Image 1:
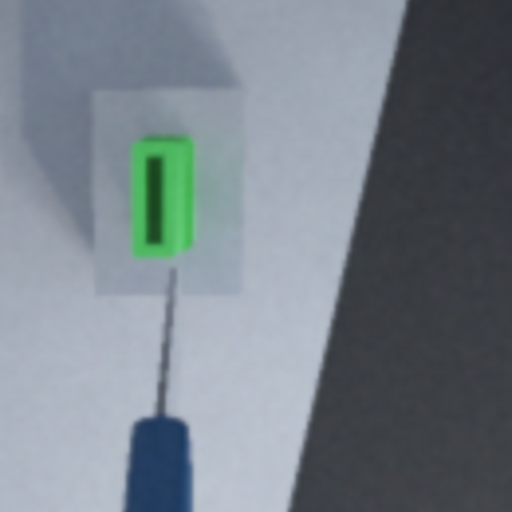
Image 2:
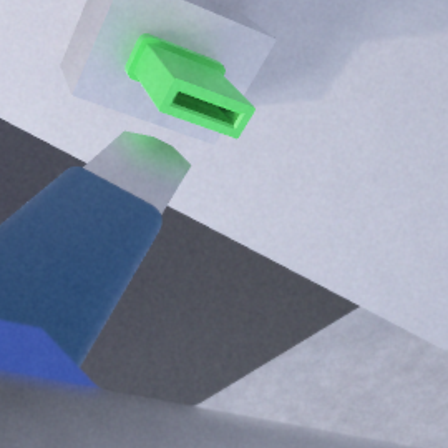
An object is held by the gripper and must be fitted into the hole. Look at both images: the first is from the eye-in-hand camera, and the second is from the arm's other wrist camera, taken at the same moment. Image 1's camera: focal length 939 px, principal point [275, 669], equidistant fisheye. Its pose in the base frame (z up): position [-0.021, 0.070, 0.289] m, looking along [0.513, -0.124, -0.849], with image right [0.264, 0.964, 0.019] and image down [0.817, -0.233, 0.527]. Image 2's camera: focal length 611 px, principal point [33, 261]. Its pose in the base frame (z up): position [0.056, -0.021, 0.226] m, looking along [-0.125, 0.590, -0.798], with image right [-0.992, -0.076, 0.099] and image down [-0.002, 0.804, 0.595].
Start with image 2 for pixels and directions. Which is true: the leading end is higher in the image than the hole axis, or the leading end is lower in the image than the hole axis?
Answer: Lower
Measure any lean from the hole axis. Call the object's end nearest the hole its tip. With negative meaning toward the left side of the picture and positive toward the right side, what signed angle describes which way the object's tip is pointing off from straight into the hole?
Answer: +28°
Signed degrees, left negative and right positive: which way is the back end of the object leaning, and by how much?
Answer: -28°
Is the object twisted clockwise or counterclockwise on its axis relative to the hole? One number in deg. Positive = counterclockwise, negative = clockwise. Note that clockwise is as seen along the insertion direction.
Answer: +1
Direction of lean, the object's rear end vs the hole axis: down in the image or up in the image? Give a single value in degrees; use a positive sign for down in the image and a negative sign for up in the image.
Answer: -10
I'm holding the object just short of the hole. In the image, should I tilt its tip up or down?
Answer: Up
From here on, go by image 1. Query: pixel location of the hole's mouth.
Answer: [153, 200]
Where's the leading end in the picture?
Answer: [179, 279]
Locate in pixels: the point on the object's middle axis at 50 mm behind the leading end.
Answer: [164, 449]
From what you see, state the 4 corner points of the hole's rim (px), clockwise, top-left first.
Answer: [145, 156], [162, 155], [161, 243], [146, 243]
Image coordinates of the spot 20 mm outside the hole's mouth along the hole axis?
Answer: [144, 205]
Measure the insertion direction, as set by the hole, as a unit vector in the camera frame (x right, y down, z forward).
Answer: [-0.02, -0.53, 0.85]
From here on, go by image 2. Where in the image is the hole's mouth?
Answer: [207, 109]
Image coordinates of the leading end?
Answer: [162, 142]
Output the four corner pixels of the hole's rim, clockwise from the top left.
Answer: [179, 92], [241, 115], [234, 126], [173, 104]
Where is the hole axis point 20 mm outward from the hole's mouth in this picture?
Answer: [232, 140]
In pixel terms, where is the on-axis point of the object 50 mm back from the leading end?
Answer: [109, 205]
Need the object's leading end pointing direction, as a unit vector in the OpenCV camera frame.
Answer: [0.38, -0.40, 0.83]
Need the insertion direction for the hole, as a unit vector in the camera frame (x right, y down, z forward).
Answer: [-0.10, -0.59, 0.80]
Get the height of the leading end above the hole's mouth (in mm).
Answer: 18 mm
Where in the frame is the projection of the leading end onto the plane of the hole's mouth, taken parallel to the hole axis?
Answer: [145, 114]
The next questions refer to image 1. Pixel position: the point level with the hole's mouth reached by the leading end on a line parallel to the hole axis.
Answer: [185, 268]
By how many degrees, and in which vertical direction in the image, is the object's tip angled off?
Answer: 30° up
